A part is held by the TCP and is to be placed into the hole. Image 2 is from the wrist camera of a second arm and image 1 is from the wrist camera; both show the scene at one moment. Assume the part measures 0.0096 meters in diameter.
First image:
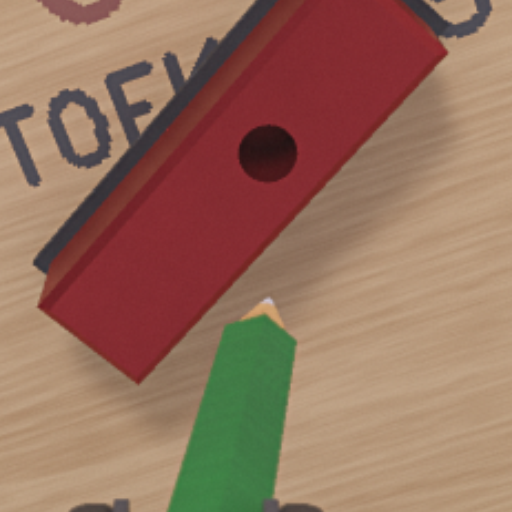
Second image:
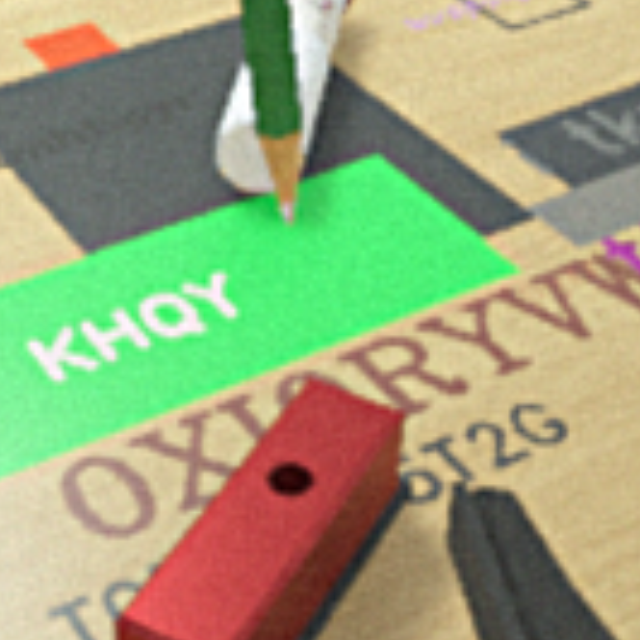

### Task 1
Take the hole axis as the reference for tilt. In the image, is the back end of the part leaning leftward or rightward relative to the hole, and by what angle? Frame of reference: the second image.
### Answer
Leftward, 7.0°
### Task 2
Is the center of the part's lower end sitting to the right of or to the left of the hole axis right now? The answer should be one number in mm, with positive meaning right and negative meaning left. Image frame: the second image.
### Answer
-2
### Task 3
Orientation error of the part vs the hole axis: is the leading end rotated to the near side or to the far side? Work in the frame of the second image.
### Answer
near side
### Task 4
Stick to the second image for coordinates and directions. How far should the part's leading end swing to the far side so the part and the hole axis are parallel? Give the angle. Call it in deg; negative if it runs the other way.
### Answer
2.8
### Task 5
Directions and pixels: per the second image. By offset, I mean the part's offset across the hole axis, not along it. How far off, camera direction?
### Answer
1 mm too close to the camera.
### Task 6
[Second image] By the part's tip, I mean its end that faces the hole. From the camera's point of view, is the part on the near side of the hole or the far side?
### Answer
The near side.
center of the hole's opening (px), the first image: (267, 153)
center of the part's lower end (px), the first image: (268, 301)
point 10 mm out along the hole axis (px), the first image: (270, 170)
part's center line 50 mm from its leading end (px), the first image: (230, 465)
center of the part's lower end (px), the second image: (289, 222)
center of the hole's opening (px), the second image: (290, 479)
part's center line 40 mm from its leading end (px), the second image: (266, 8)
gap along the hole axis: 65 mm
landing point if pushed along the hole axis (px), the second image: (280, 483)
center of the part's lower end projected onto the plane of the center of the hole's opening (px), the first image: (254, 158)
